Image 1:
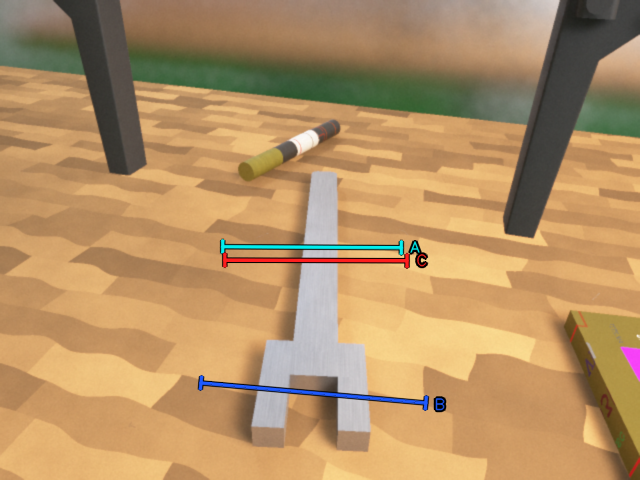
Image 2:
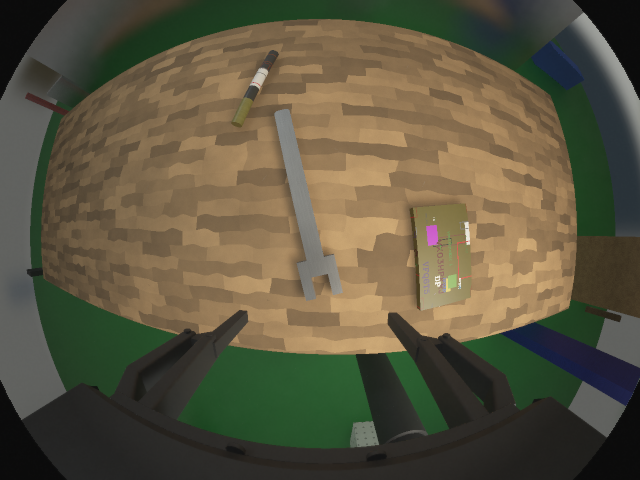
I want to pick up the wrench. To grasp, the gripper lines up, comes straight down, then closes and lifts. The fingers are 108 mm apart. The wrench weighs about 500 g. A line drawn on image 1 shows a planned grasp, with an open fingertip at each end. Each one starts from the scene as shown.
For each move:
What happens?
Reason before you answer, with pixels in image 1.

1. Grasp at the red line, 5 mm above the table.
Open fingertips: (224, 260) and (407, 260)
Way in: clear.
The fingers overlap it by 7 mm from their tips.
Width at the pads: 20 mm
Once gripped, the pads press on it head-on.
Weight: about 500 g
Center of mass: (319, 272), 14 mm horizontally from the middle of where it's gripped
The pads can hold that.
Answer: It's held firmly, and lifts cleanly.

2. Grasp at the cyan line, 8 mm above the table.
Open fingertips: (222, 246) and (401, 247)
Way in: clear.
The fingers overlap it by 4 mm from their tips.
Width at the pads: 20 mm
Once gripped, the pads press on it head-on.
Weight: about 500 g
Center of mass: (319, 272), 23 mm horizontally from the middle of where it's gripped
The pads can hold that.
Answer: It's held firmly, and lifts cleanly.
